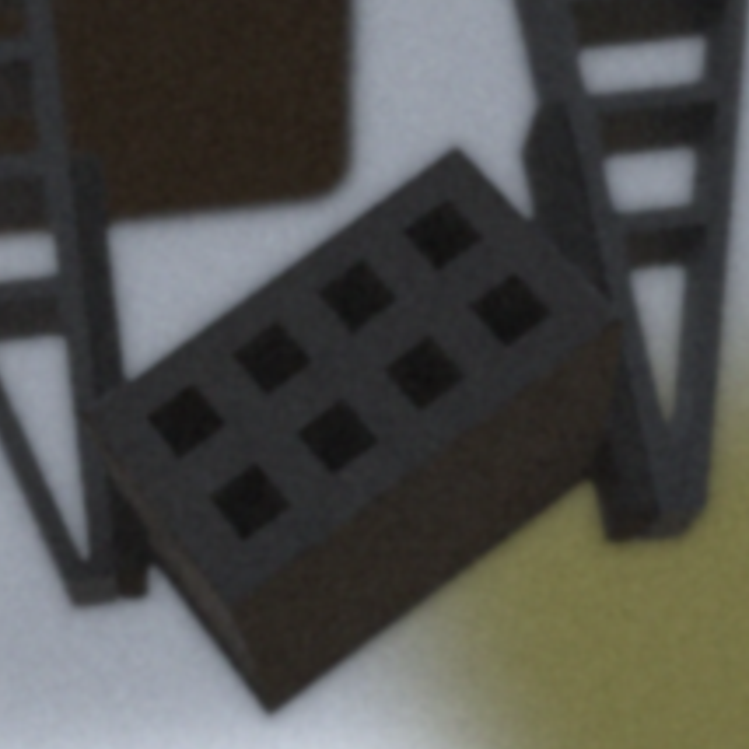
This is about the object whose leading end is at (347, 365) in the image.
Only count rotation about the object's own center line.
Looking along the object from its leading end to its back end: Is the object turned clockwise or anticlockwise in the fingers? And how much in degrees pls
Anticlockwise, 28.4°

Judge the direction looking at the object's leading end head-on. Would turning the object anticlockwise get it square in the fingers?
No

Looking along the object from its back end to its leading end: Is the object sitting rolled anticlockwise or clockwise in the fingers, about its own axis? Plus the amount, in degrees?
Clockwise, 28.4°
